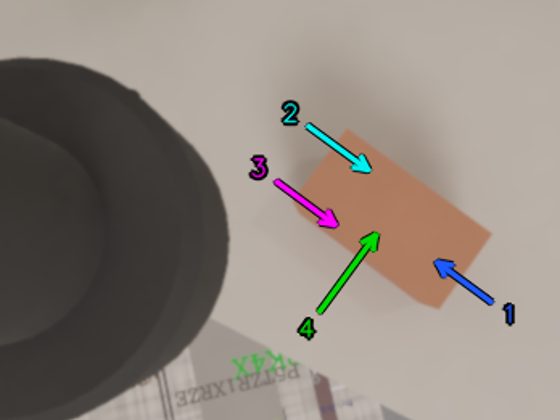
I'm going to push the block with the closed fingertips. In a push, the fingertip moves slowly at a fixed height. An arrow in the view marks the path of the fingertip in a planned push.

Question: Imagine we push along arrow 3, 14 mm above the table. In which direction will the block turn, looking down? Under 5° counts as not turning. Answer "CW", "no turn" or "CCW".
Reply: CCW
